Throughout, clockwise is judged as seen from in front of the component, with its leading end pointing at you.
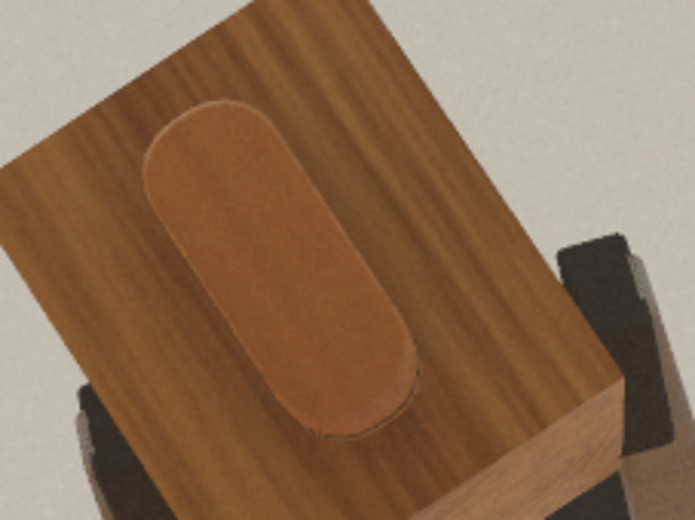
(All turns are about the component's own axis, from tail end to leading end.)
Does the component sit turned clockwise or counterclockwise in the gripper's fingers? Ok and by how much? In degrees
18° counterclockwise
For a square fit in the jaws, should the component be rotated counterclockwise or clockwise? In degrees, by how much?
18° clockwise
